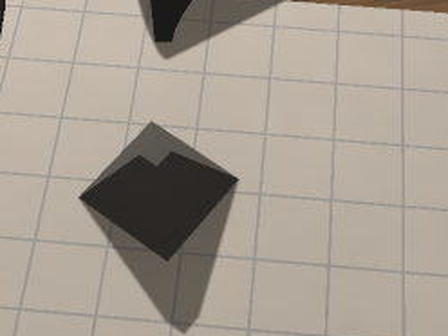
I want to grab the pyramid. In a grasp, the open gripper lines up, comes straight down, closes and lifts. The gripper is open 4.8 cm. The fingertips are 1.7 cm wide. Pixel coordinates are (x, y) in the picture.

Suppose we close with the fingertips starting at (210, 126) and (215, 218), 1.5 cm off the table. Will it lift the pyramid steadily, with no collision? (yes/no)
no
